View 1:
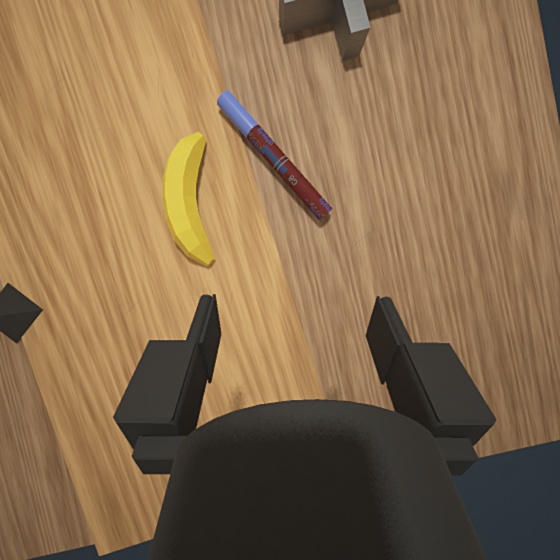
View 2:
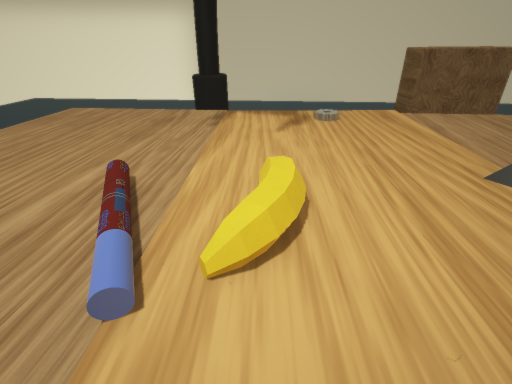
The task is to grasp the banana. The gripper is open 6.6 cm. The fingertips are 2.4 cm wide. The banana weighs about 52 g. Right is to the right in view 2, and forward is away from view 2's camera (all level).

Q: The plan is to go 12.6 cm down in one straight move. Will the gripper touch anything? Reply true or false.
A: false
